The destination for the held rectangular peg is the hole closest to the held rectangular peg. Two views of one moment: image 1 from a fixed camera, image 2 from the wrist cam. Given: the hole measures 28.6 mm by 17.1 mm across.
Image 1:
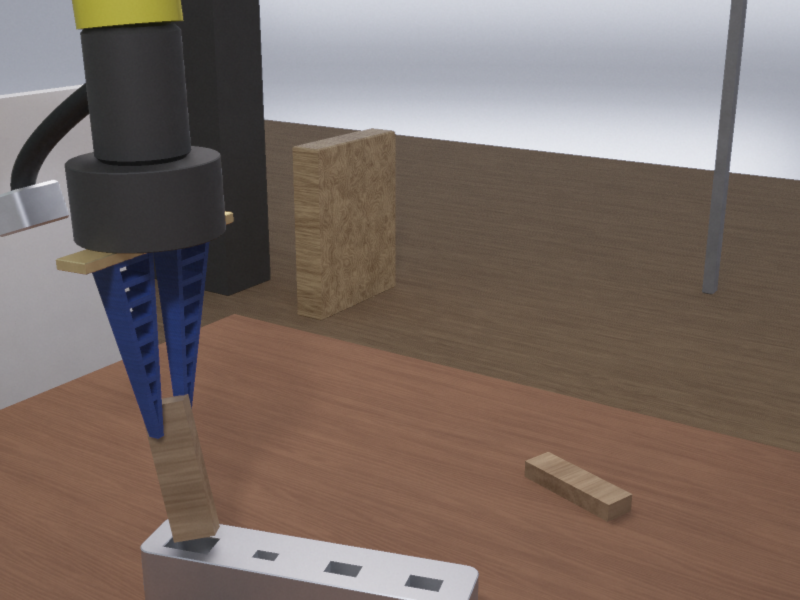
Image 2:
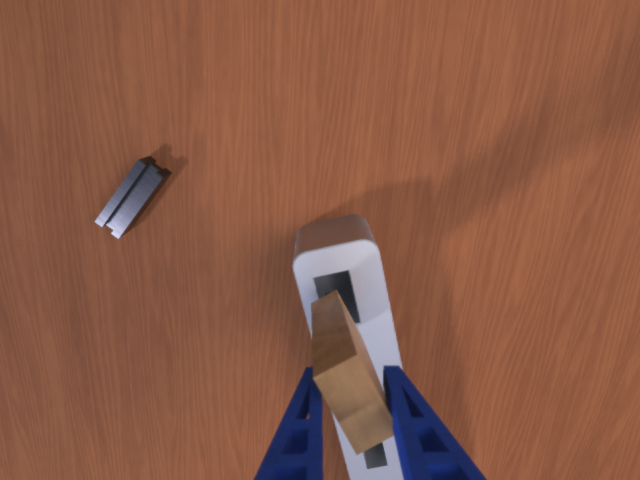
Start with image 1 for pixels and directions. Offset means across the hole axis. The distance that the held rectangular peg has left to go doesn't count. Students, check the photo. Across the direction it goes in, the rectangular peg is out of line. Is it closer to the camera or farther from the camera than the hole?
Closer
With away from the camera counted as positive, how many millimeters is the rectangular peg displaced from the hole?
-4.3 mm
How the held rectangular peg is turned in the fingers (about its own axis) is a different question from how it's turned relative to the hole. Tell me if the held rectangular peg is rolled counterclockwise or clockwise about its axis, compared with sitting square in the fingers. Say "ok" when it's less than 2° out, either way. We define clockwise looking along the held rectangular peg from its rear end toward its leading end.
counterclockwise
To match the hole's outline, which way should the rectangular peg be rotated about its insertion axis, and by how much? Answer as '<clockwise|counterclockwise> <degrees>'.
clockwise 15
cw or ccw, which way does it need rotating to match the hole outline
cw
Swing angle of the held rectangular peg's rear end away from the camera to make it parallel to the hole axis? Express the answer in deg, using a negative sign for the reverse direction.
-10
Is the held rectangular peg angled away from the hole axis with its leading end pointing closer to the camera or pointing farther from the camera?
closer
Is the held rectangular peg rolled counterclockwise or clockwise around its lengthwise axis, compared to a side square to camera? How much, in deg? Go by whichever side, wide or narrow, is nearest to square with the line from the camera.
18° clockwise
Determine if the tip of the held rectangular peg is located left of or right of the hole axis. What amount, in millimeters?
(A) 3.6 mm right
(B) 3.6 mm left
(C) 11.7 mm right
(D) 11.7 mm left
A
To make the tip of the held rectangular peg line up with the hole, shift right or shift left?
left
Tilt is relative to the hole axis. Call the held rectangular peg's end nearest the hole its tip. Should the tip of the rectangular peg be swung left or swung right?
It should be swung left.
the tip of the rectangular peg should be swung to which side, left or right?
left
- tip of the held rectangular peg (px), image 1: (197, 534)
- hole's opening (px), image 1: (191, 542)
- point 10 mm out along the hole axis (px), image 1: (190, 527)
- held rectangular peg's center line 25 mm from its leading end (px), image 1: (187, 495)
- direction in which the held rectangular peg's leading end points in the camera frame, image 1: [0.19, 0.96, 0.19]
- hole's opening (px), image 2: (337, 301)
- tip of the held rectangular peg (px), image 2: (336, 319)
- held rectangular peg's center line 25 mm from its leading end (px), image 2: (340, 336)
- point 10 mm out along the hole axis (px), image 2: (338, 311)
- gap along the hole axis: 7.7 mm
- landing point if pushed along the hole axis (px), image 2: (335, 311)
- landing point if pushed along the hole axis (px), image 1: (198, 545)
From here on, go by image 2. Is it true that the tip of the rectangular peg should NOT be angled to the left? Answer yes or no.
yes
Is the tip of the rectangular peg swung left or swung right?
It's swung left.
